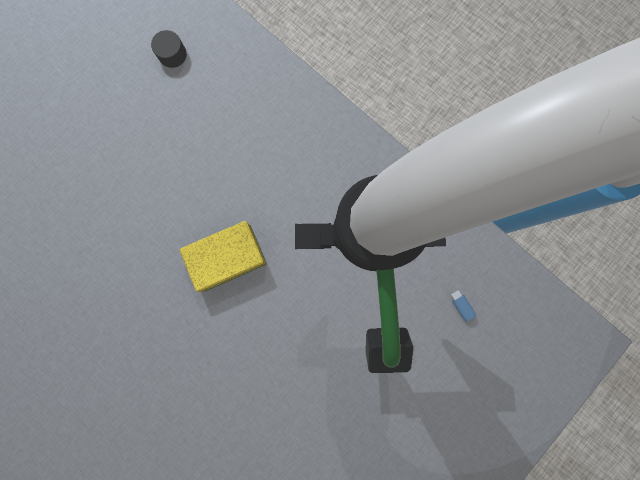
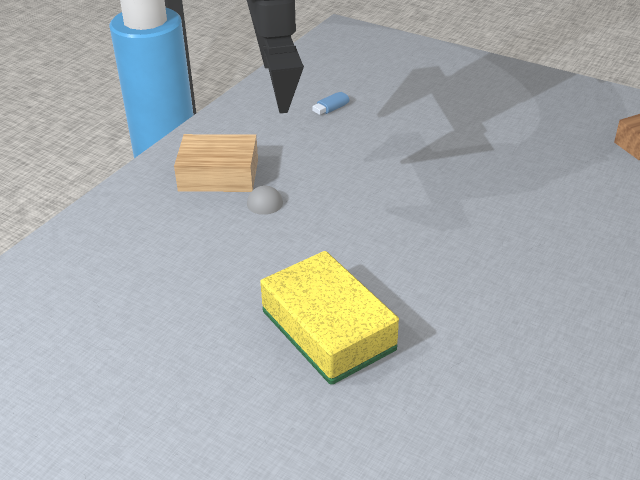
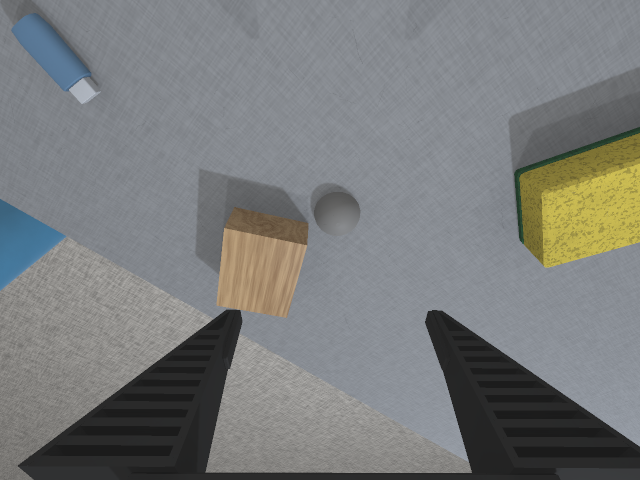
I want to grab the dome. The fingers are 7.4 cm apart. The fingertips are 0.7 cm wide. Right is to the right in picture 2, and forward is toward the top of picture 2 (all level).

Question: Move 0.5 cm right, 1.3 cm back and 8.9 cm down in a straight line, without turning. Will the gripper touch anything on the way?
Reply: No.
